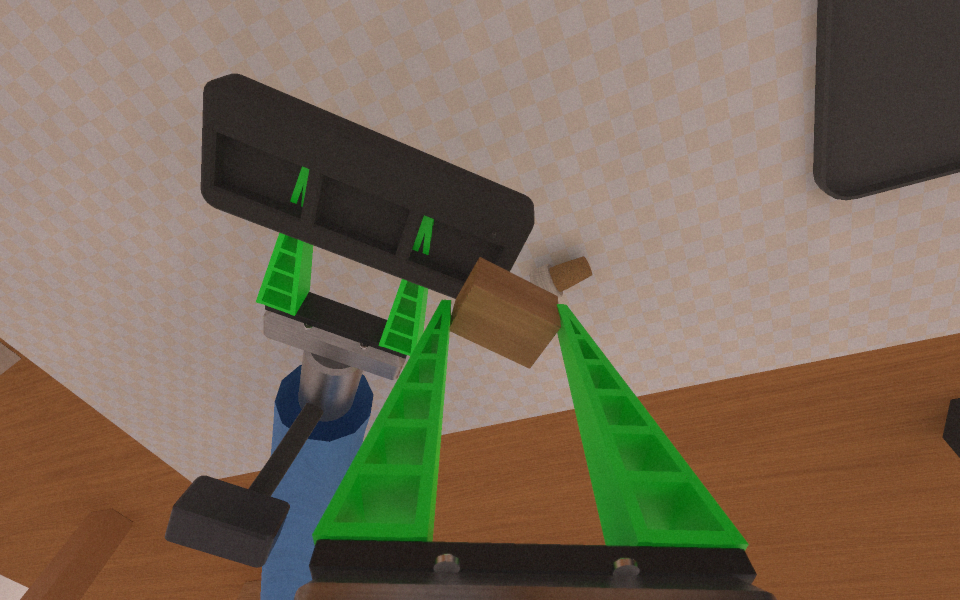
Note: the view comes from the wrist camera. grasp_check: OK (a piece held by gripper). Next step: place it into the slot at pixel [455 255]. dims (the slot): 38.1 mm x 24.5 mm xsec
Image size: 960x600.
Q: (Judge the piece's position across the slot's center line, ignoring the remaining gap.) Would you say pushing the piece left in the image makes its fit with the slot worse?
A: No
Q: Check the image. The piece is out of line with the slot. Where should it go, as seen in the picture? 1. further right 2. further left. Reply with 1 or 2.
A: 2
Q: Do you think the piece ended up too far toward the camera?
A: No
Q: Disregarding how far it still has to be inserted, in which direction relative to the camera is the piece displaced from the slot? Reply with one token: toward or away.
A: away
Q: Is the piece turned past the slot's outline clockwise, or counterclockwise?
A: clockwise
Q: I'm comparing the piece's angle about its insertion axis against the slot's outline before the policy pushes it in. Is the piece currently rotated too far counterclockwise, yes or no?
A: No.
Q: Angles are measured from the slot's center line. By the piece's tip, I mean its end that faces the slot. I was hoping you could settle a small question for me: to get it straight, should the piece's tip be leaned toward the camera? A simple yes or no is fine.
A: Yes
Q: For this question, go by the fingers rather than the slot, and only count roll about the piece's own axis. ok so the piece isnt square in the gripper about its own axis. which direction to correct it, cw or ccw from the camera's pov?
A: ccw
